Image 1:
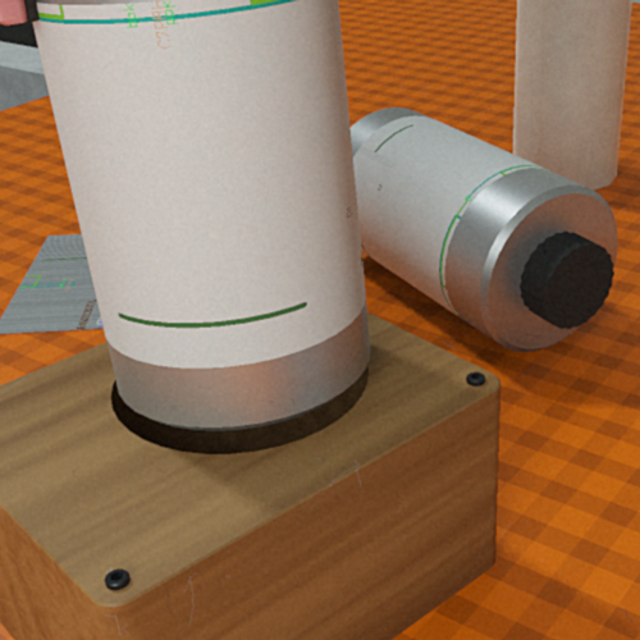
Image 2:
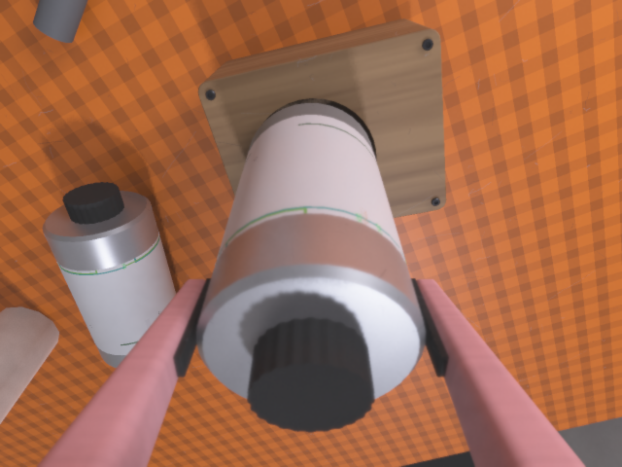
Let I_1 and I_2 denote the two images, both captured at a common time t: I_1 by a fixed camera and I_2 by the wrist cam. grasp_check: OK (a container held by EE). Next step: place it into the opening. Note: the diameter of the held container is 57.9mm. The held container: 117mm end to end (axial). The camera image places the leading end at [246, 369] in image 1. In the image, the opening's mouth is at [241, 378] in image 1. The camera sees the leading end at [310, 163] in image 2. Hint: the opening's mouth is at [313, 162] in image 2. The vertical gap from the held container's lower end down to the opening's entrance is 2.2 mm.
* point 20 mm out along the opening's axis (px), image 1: [230, 301]
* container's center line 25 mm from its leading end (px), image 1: [230, 268]
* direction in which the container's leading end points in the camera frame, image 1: [0.08, 0.87, 0.48]
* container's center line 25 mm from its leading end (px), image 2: [310, 191]
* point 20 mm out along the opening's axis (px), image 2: [313, 180]
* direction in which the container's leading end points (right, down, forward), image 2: [0.00, -0.60, 0.80]
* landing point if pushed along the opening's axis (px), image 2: [310, 161]
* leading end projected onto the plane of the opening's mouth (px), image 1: [247, 377]
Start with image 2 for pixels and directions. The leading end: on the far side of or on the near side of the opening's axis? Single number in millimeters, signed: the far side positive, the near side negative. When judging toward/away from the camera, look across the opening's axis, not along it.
-1
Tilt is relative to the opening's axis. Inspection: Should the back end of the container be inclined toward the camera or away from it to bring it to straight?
The back end should be inclined 4° toward the camera.
